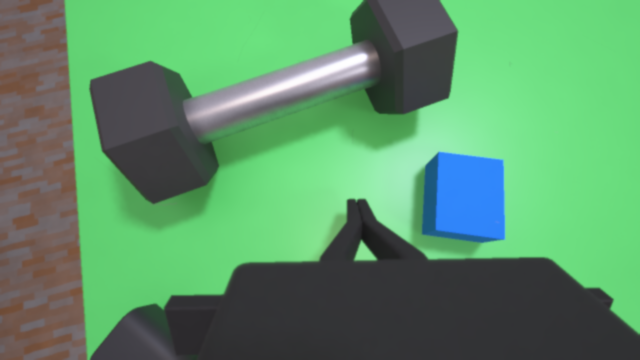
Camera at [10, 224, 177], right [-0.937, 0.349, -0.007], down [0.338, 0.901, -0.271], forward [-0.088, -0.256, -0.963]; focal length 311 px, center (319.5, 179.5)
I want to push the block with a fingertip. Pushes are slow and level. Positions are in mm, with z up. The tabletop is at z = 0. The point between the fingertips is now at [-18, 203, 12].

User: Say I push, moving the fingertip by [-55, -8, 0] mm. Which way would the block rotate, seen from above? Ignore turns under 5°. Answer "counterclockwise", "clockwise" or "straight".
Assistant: clockwise
